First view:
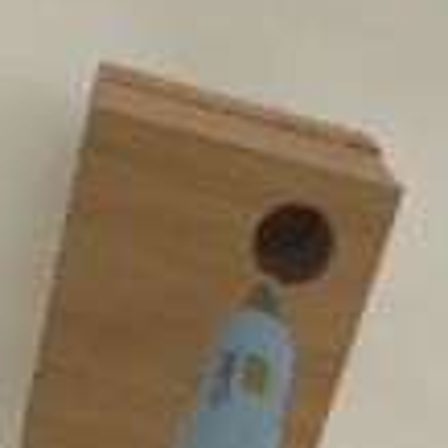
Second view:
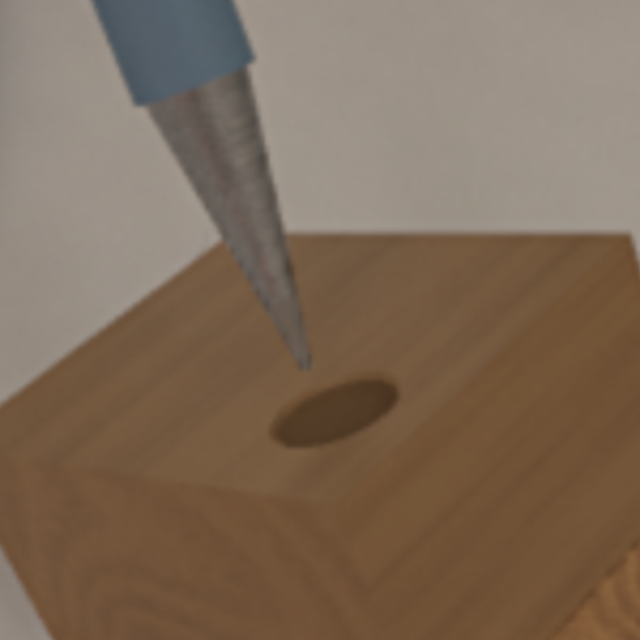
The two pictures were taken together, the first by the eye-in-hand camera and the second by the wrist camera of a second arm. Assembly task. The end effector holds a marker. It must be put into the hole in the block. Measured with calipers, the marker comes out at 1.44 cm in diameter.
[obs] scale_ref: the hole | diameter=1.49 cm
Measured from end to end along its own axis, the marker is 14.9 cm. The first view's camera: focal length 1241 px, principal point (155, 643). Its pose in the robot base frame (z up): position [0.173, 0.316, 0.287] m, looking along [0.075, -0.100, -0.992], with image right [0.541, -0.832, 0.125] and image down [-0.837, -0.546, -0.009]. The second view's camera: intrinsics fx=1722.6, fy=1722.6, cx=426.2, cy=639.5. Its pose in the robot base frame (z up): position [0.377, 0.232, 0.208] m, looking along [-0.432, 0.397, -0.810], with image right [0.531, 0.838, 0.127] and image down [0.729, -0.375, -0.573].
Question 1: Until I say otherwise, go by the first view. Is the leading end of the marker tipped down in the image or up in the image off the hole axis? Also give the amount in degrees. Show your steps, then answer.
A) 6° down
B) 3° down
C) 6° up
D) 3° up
Leading end at (268, 278)
50 mm back along its center line: (238, 394)
If it were straight, that would be at (291, 364)
The difference has a component of 31.9 px down in the image
At about 6.35 px/mm, that's 31.9 / 6.35 = 5.0 mm
Its back end leans asin(5.0 / 50) = 6° that way, so its leading end points up in the image
=> C
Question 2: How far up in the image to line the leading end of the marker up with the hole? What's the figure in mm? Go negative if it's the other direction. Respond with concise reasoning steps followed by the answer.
Leading end at (268, 278), hole at (292, 246)
Gap along the axis ≈ 3.1 mm
Pushed straight in, it lands at (266, 273)
Its miss has a component of 27.4 px down in the image
Scale that way ≈ 5.45 px/mm
Offset = 27.4 / 5.45 = 5.0 mm
=> 5.0
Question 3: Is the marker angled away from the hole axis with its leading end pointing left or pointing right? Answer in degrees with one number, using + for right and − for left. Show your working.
Leading end at (268, 278)
50 mm back along its center line: (238, 394)
If it were straight, that would be at (291, 364)
The difference has a component of 51.0 px left
At about 6.56 px/mm, that's 51.0 / 6.56 = 7.8 mm
Its back end leans asin(7.8 / 50) = 9° that way, so its leading end points right
=> 9
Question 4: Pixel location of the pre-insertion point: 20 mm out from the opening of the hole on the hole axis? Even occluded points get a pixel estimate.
(302, 274)
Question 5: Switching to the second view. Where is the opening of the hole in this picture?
(335, 408)
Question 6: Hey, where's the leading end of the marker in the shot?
(307, 368)
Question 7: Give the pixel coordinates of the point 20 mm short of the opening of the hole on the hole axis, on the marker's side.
(272, 252)
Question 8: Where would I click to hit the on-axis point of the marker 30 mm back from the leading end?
(209, 118)
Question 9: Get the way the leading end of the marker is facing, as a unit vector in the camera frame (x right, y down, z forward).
[0.34, 0.86, 0.38]
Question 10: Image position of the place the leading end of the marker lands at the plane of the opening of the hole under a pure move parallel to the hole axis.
(316, 390)
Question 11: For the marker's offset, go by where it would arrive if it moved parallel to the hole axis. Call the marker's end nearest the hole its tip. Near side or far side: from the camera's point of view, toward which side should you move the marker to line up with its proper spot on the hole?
Near side
